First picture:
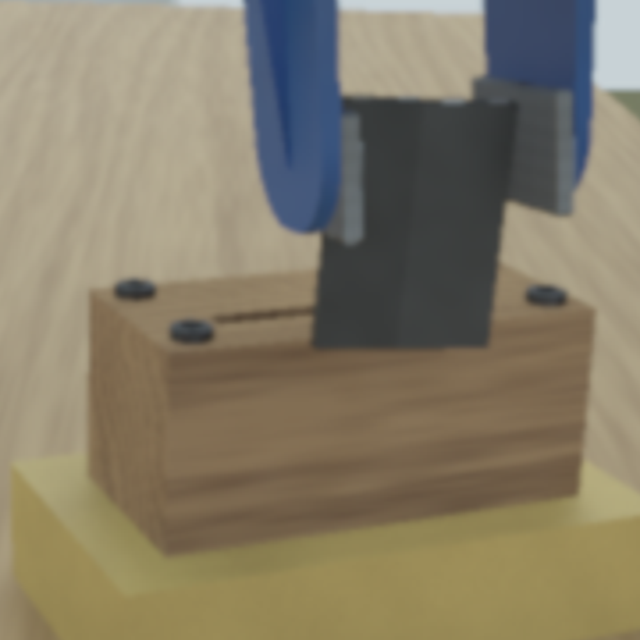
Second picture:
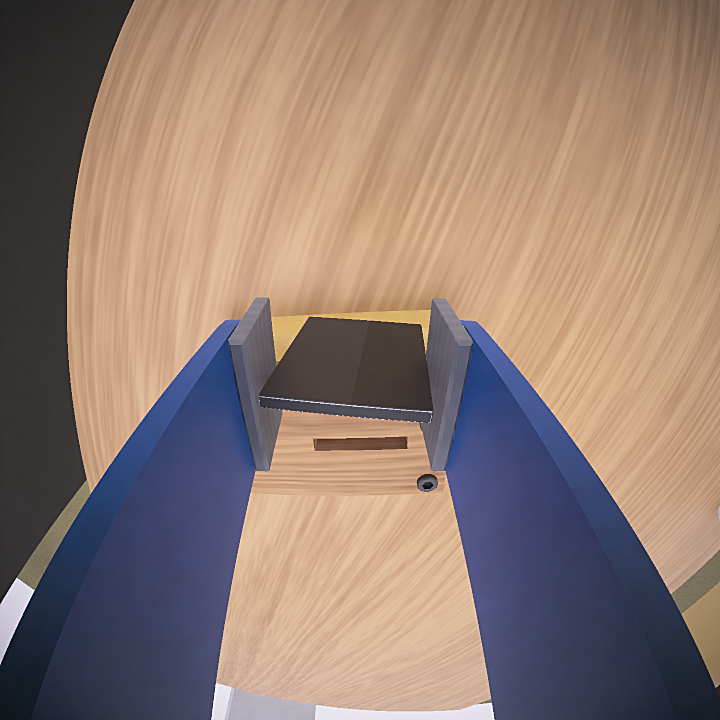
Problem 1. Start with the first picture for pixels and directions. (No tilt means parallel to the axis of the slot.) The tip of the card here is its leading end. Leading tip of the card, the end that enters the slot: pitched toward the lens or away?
Toward the lens
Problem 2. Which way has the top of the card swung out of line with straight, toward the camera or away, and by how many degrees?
Away from the camera, 3°
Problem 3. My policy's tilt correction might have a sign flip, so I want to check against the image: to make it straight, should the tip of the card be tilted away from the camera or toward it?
The tip should be tilted away from the camera.
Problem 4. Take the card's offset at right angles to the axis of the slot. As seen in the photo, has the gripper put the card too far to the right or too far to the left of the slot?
It has put it too far to the right.
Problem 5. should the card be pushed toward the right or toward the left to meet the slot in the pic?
toward the left
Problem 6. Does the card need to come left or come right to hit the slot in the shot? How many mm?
Left, 14.4 mm
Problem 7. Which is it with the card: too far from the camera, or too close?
Too close to the camera, 34.5 mm.
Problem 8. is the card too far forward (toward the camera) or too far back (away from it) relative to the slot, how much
too far forward, 34.5 mm
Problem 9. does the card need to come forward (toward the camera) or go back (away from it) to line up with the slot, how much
back, 34.5 mm
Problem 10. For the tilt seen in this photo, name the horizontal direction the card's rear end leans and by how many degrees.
Right, 3°
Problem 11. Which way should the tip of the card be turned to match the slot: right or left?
Right
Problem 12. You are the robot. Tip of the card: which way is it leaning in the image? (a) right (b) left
b
